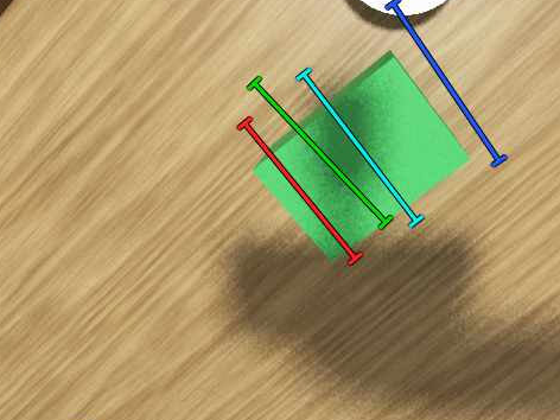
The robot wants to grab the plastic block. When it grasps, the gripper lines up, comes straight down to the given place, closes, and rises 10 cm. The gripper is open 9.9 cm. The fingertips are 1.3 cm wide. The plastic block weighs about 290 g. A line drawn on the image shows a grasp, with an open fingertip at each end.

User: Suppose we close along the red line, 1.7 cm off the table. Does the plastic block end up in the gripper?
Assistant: Yes.
